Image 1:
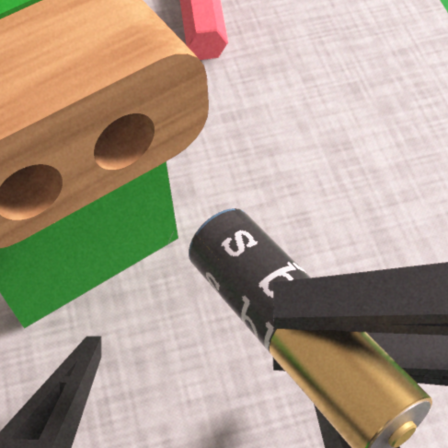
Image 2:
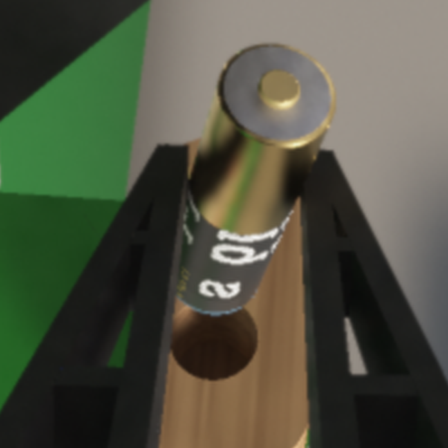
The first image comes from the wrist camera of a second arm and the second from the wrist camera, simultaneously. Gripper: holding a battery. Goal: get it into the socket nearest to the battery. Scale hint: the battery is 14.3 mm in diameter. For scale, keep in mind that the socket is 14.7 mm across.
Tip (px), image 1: [218, 237]
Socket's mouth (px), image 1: [124, 142]
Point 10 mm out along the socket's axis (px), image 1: [149, 173]
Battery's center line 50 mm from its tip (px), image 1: [399, 431]
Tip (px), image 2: [213, 269]
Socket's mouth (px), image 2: [213, 337]
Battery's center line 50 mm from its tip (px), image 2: [277, 92]
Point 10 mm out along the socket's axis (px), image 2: [213, 312]
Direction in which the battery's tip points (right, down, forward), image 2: [-0.19, 0.54, 0.82]
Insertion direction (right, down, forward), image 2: [-0.04, 0.57, 0.82]
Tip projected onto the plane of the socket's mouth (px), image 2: [212, 352]
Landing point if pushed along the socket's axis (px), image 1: [135, 136]

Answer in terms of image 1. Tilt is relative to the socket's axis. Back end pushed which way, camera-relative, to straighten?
Away from the camera.

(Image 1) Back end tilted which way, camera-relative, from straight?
Toward the camera.

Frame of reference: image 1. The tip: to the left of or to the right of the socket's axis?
Right
